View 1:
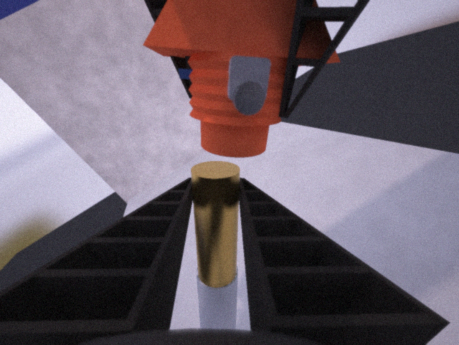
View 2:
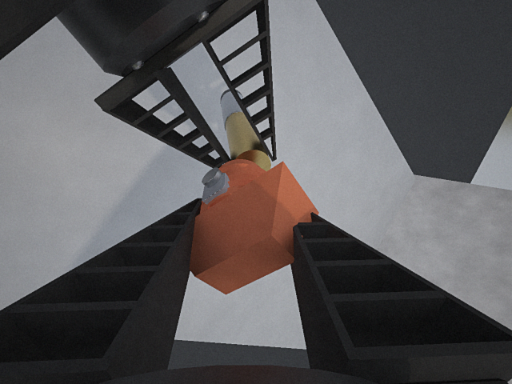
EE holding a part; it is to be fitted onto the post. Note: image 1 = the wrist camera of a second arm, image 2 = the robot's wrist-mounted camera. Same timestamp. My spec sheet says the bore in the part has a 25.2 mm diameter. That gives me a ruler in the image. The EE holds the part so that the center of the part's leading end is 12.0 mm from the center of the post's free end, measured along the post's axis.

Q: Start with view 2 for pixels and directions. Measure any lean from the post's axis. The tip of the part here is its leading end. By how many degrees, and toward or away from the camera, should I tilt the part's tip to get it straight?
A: 4 degrees, toward the camera.

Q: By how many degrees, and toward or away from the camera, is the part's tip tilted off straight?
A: 4 degrees, away from the camera.
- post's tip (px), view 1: [215, 168]
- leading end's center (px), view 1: [233, 145]
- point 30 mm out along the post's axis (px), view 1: [214, 101]
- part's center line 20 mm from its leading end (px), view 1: [236, 96]
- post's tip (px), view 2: [252, 167]
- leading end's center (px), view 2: [240, 182]
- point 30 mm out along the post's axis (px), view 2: [261, 200]
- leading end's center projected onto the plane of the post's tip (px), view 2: [237, 170]
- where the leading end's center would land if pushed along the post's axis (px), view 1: [232, 171]
